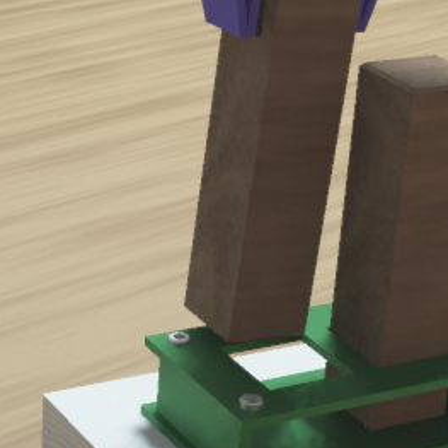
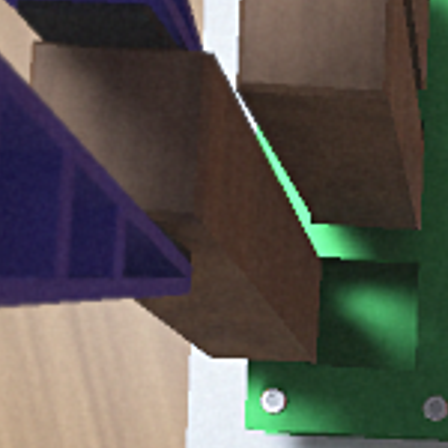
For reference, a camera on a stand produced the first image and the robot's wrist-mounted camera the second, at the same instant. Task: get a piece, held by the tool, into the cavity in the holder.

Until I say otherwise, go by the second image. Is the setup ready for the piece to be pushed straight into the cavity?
No. Tilt the piece's back end 4.1° down in the image, pivoting on its leading end. Move the piece 18.0 mm right. Then push it straight in.
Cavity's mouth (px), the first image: (286, 360)
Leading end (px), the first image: (243, 323)
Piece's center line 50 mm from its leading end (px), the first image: (276, 106)
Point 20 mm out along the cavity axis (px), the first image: (295, 274)
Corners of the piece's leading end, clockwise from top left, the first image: (188, 310), (257, 303), (298, 335), (229, 343)
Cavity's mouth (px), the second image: (362, 313)
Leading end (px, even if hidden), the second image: (266, 309)
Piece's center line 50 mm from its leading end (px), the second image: (190, 218)
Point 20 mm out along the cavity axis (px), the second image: (348, 292)
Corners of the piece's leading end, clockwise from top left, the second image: (221, 261), (317, 266), (312, 358), (216, 354)
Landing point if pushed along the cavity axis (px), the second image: (267, 310)
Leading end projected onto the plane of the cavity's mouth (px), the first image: (243, 326)
